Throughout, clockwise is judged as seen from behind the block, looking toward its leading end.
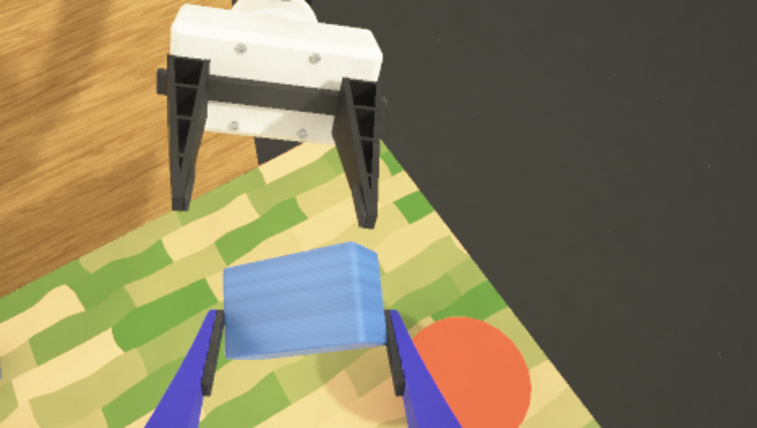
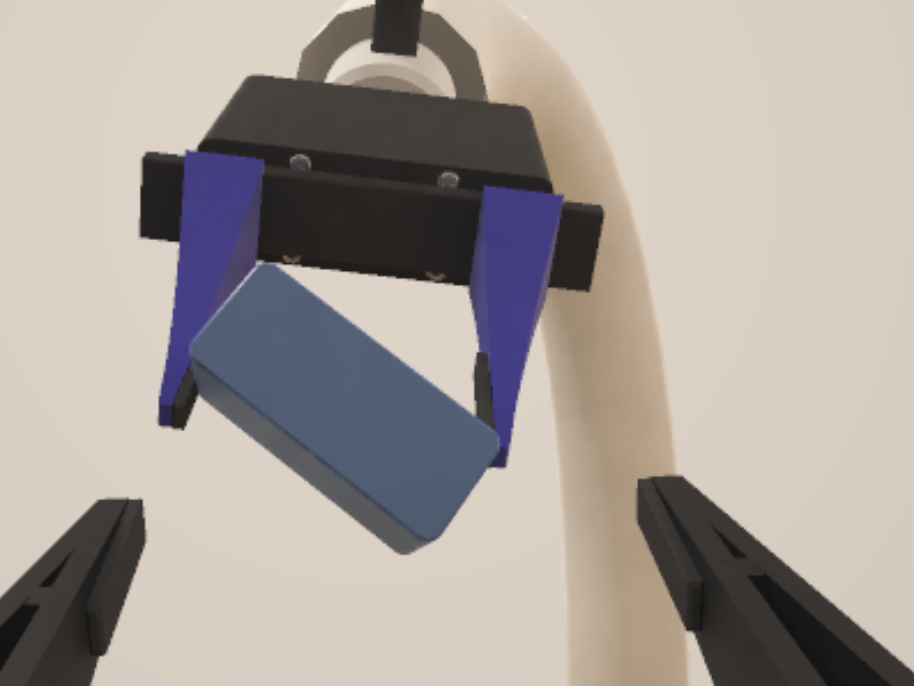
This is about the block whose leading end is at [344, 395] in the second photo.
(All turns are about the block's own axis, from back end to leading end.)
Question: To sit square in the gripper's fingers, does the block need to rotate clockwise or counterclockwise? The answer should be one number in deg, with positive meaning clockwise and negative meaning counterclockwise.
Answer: 30

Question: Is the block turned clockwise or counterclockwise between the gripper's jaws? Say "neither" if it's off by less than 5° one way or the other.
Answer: counterclockwise
